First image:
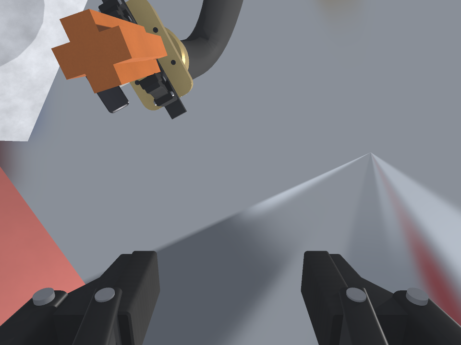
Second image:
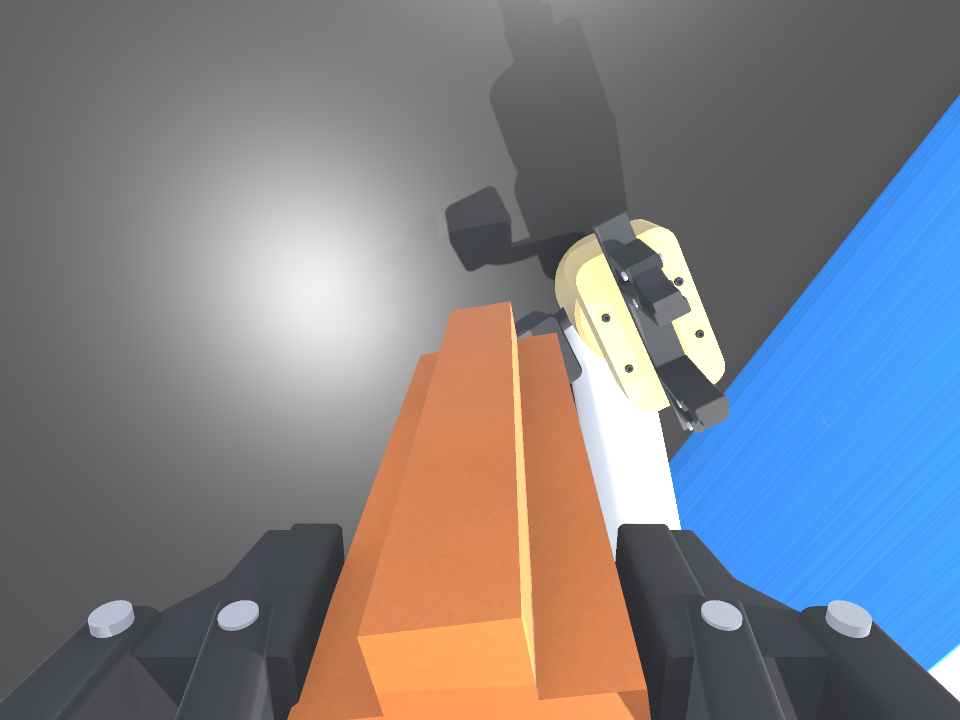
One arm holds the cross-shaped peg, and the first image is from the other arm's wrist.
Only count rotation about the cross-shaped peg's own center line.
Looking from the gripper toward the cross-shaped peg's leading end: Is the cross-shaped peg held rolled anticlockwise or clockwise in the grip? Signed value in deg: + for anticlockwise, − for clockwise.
11
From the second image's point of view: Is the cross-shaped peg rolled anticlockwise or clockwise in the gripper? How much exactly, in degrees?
11° anticlockwise
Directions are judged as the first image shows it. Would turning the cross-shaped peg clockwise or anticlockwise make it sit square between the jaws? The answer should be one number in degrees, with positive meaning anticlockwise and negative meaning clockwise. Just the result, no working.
11
